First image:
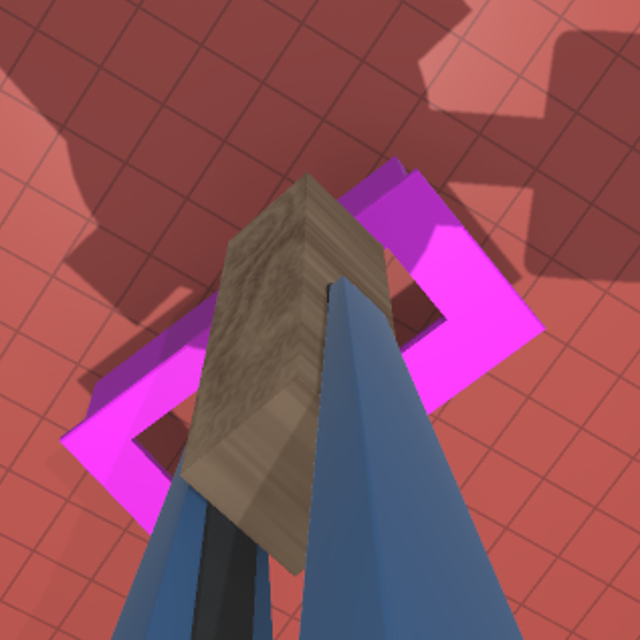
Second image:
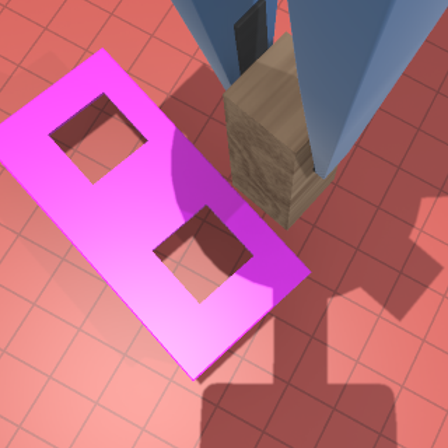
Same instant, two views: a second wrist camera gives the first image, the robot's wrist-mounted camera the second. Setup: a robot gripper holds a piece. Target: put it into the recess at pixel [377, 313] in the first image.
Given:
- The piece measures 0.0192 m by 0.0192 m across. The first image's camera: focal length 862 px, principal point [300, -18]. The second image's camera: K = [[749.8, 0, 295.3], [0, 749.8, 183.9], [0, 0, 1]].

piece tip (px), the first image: [305, 243]
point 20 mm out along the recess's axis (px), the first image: [393, 376]
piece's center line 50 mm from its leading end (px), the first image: [297, 458]
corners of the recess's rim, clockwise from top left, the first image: [307, 307], [387, 247], [447, 319], [368, 378]
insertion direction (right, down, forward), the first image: [-0.05, -0.17, 0.99]
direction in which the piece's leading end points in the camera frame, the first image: [0.03, -0.22, 0.98]
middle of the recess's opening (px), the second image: [203, 253]
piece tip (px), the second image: [283, 181]
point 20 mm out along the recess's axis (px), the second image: [201, 238]
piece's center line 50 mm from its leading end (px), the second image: [290, 97]
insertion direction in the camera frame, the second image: [-0.10, 0.28, 0.96]
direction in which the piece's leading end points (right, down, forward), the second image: [-0.04, 0.34, 0.94]
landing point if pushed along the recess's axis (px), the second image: [279, 196]
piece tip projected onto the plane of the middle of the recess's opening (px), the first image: [302, 208]
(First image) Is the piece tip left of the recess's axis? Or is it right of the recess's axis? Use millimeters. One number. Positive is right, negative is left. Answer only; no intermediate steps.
-11
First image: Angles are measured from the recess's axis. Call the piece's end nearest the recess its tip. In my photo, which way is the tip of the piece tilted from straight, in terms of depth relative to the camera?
Toward the camera
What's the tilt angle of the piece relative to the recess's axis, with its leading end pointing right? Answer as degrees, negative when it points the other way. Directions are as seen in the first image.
5
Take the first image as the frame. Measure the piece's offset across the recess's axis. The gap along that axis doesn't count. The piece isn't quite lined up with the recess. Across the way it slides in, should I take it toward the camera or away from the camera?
away
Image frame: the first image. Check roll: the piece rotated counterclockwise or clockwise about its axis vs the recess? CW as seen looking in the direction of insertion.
counterclockwise
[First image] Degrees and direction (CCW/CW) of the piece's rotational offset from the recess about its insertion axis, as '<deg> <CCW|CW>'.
6 CCW
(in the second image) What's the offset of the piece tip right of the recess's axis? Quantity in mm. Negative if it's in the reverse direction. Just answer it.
21
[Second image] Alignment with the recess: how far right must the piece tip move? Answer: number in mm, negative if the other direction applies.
-21
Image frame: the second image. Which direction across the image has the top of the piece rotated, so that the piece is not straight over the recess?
Left
